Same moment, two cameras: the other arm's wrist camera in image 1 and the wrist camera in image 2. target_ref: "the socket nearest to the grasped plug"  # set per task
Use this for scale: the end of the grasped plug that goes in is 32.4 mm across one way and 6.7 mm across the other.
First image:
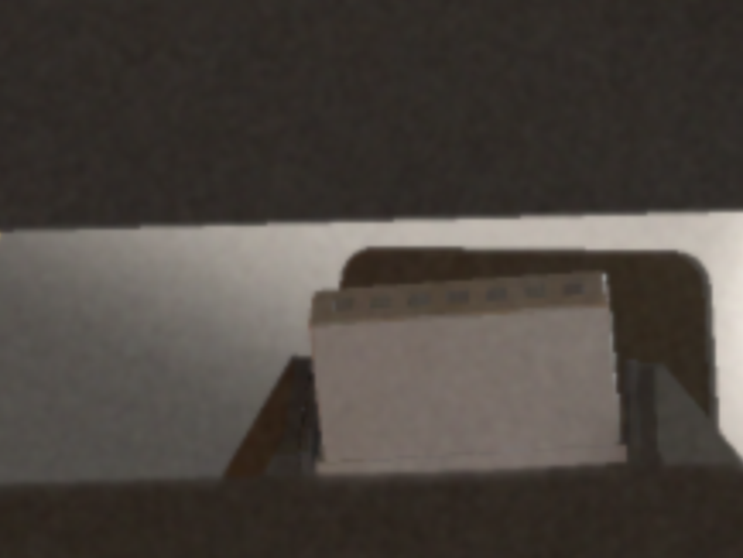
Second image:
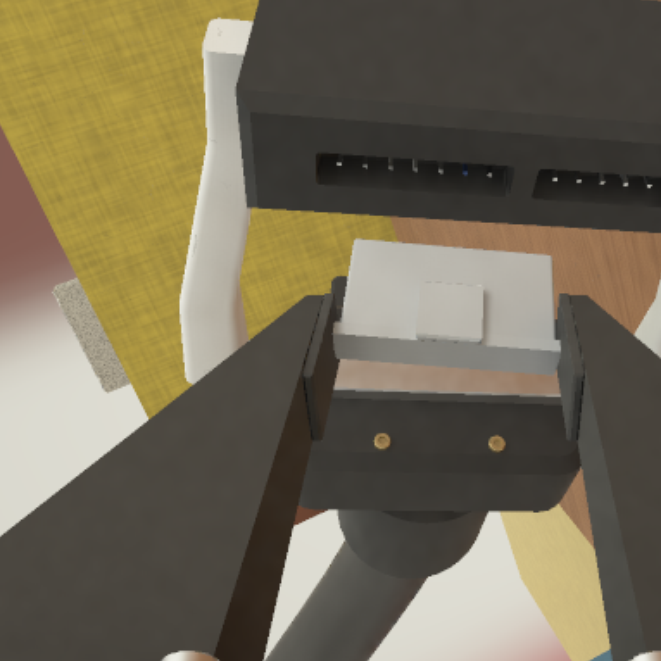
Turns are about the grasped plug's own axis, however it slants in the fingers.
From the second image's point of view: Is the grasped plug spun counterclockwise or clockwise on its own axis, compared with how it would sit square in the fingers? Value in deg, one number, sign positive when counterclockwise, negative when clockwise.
-5.1
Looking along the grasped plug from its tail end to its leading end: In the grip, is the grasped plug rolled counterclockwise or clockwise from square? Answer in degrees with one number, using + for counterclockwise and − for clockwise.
-5.1
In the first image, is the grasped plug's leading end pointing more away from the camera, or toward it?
toward
